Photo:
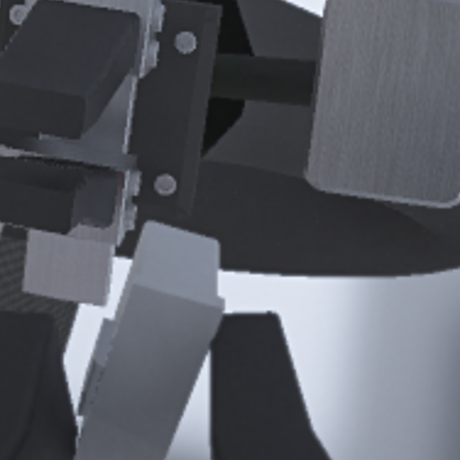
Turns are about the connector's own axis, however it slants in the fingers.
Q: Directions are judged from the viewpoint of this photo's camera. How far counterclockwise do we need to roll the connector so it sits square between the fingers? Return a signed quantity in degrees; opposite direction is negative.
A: 20

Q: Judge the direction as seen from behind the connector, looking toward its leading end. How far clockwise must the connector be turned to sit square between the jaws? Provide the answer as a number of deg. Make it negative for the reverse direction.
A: -20

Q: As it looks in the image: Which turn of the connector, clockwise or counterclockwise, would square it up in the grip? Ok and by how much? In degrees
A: 20° counterclockwise
